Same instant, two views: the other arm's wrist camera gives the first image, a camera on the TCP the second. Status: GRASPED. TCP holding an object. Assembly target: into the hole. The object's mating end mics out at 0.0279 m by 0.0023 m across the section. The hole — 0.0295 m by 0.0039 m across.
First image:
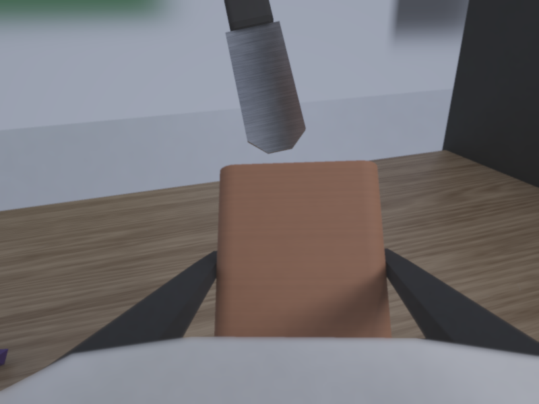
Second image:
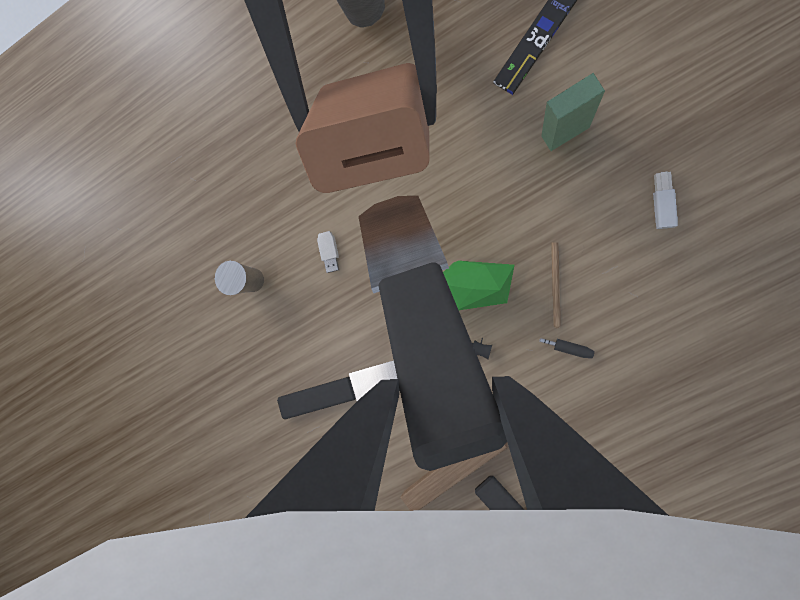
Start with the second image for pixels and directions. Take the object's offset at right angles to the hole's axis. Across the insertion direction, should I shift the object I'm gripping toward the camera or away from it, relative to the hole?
I should shift it toward the camera.

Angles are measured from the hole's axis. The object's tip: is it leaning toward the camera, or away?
away

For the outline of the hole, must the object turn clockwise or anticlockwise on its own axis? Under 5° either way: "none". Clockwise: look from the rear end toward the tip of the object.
none

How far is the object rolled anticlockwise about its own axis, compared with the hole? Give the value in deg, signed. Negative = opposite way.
2

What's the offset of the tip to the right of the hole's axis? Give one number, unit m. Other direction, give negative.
0.0094

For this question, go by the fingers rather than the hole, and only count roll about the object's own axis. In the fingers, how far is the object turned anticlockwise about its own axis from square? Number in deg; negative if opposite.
12
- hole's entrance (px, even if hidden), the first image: (288, 179)
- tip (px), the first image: (280, 151)
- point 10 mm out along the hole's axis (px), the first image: (288, 156)
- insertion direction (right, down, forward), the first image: [0.00, 0.97, -0.25]
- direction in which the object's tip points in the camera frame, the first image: [0.20, 0.95, -0.22]
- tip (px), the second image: (386, 201)
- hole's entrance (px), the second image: (372, 157)
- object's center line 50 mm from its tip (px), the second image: (402, 254)
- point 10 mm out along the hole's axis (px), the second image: (370, 166)
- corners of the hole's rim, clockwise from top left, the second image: (341, 160), (402, 146), (404, 154), (343, 168)
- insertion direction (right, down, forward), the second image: [0.04, -0.63, 0.78]
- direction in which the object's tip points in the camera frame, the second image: [-0.14, -0.55, 0.82]
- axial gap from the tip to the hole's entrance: 0.0185 m
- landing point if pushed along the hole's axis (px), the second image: (388, 182)
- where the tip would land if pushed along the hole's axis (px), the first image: (280, 189)
